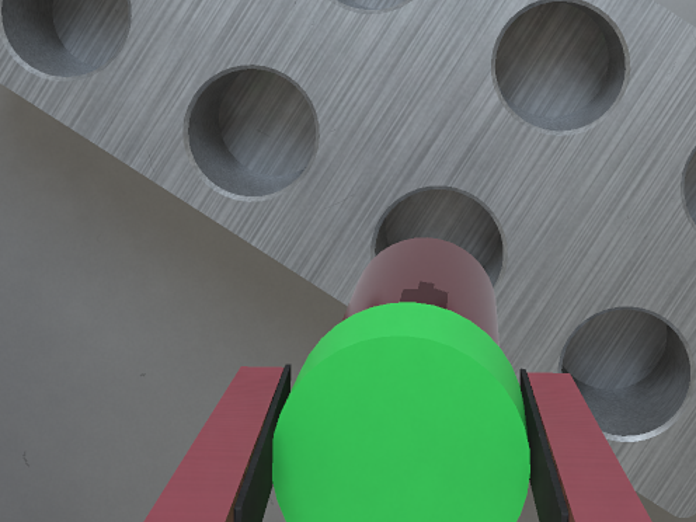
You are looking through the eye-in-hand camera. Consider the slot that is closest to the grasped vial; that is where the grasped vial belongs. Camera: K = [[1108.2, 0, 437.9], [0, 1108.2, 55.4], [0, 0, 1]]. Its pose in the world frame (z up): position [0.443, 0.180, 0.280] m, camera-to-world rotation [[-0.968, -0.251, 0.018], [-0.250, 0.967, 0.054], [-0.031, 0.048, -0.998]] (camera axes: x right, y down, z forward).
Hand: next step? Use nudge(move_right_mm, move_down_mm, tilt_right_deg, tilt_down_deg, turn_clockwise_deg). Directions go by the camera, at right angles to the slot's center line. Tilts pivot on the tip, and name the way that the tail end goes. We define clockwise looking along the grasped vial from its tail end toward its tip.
nudge(1.3, -0.6, 0, 0, 0)
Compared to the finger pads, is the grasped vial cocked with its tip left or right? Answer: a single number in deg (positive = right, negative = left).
3
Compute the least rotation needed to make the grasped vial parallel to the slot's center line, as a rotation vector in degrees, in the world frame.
[0, 0, 0]
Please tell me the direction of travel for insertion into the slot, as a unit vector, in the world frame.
[0.00, 0.00, -1.00]
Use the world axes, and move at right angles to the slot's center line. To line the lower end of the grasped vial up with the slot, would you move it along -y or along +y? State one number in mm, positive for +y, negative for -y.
-0.9
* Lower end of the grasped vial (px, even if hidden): (424, 307)
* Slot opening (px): (438, 253)
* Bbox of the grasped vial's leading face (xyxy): [361, 243, 488, 370]
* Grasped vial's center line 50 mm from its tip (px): (408, 408)
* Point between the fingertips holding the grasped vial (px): (405, 398)
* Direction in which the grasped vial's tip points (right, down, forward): [0.03, -0.05, 1.00]
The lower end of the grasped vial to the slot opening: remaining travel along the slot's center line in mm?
Unclear from nearly end-on: about 27 to 52 mm. A side view would help.
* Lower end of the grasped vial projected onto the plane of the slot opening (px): (432, 256)
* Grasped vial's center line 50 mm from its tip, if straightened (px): (408, 408)
